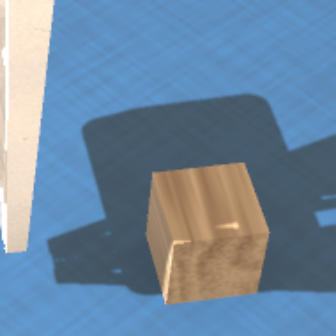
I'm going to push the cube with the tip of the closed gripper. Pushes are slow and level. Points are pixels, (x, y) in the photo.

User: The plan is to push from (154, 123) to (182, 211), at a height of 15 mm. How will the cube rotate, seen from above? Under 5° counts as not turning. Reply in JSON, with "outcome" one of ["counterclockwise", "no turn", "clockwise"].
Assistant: {"outcome": "counterclockwise"}
